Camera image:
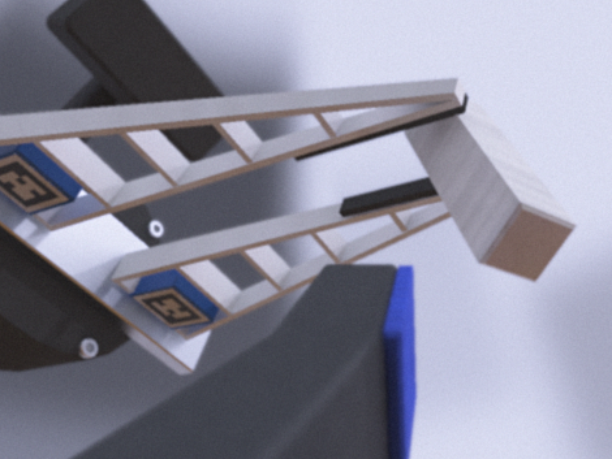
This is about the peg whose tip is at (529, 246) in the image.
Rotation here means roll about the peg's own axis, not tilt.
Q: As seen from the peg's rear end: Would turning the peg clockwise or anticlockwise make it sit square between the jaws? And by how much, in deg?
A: Anticlockwise, 30°
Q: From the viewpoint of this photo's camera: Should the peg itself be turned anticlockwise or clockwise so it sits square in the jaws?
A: Clockwise
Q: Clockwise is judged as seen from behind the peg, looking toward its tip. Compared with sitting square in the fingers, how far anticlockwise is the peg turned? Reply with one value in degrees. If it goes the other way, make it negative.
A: -30
